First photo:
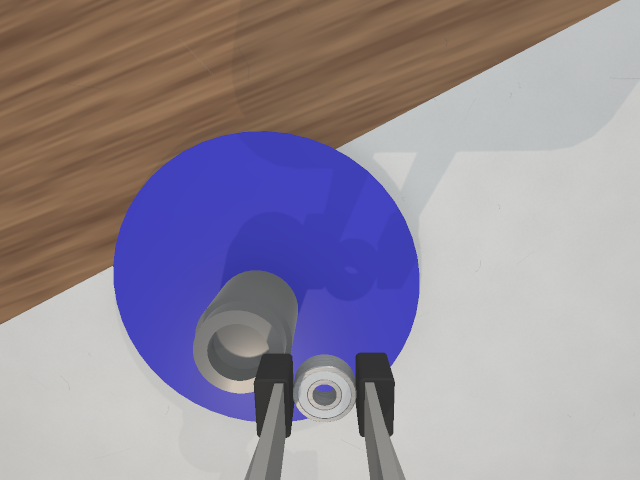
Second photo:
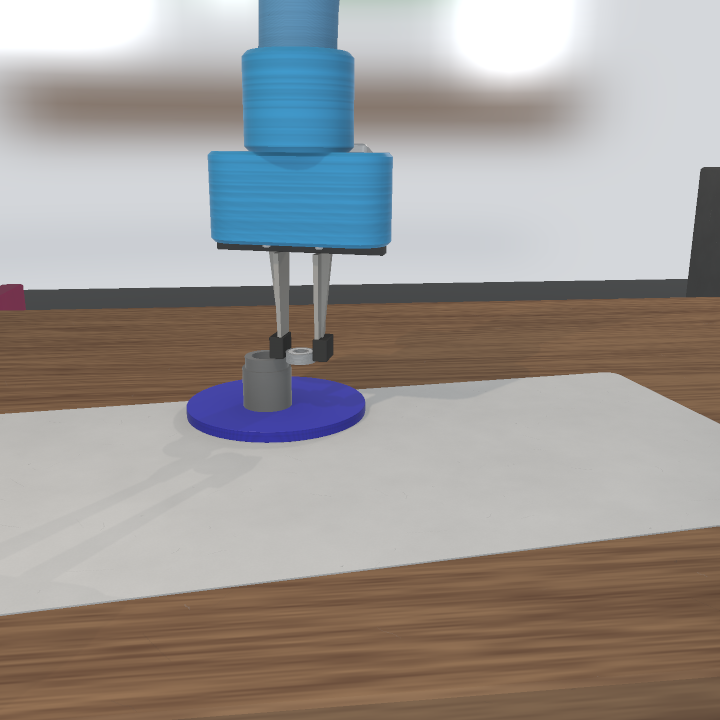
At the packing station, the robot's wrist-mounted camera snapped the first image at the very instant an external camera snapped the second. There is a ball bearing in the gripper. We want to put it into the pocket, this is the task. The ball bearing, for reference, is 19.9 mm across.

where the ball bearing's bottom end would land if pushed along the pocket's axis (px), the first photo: [324, 381]
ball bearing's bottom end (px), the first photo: [324, 382]
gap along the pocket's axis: 0.3 mm
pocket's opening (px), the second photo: [266, 355]
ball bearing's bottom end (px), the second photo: [300, 361]
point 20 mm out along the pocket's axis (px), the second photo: [265, 326]
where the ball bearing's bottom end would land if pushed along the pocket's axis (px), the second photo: [300, 361]
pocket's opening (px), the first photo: [238, 352]
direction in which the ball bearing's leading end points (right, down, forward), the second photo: [0.00, 0.97, 0.26]
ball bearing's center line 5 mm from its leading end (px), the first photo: [324, 391]
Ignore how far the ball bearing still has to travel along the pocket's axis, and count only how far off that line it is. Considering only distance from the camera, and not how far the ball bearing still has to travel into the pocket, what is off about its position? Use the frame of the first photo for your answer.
It is too far from the camera
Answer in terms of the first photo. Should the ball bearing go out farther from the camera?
No
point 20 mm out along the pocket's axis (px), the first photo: [221, 390]
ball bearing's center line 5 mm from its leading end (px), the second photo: [300, 353]
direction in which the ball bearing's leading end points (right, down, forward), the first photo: [0.02, -0.22, 0.98]
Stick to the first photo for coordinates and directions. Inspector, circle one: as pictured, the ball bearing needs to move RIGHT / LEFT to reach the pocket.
Left
